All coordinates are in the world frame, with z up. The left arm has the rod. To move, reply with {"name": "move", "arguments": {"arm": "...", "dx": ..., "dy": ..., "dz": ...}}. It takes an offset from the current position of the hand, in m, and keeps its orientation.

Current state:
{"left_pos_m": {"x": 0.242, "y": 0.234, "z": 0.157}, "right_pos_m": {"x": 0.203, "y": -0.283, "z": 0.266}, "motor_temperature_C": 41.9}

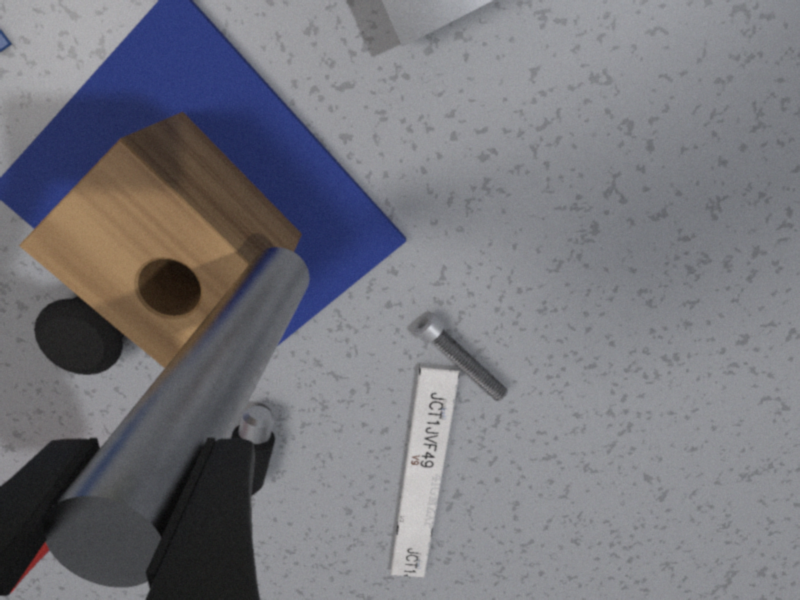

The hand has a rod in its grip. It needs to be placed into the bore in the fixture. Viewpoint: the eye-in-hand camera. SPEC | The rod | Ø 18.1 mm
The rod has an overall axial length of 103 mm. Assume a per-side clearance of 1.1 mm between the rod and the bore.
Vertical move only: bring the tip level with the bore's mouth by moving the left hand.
{"name": "move", "arguments": {"arm": "left", "dx": 0.000, "dy": 0.000, "dz": -0.012}}
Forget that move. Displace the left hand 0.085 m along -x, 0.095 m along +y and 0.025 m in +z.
{"name": "move", "arguments": {"arm": "left", "dx": -0.085, "dy": 0.095, "dz": 0.025}}
